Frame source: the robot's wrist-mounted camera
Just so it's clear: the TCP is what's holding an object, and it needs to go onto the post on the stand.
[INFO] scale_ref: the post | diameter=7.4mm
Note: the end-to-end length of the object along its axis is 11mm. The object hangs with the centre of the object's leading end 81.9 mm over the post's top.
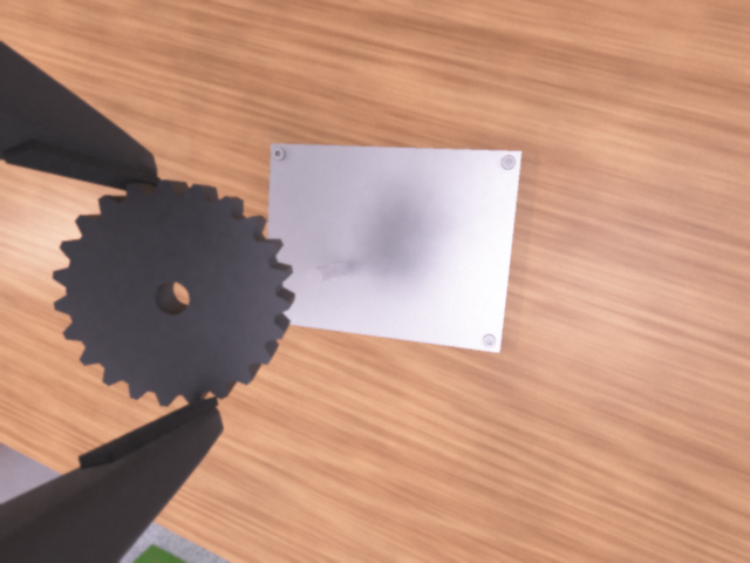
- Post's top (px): (314, 276)
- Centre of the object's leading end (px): (189, 289)
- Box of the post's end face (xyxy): [306, 268, 322, 285]
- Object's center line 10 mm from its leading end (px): (173, 297)
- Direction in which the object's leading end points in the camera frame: [-0.04, -0.17, 0.98]
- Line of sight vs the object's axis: 23°
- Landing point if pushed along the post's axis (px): (312, 264)
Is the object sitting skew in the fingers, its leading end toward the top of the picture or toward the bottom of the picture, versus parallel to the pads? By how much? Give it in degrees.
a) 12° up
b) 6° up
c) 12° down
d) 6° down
a
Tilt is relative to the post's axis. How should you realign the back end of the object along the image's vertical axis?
Tilt it up
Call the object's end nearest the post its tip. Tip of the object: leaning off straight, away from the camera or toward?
Away
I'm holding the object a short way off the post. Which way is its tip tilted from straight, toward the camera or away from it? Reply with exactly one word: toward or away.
away
